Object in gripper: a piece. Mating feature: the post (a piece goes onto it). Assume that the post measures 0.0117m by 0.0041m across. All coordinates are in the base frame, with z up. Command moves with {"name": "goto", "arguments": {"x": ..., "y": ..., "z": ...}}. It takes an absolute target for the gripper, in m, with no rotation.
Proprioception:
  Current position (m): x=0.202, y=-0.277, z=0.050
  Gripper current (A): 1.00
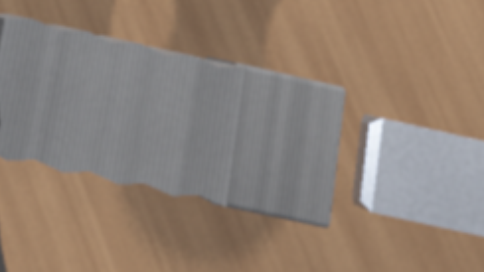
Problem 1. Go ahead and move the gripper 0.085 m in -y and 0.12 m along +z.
{"name": "goto", "arguments": {"x": 0.202, "y": -0.362, "z": 0.170}}
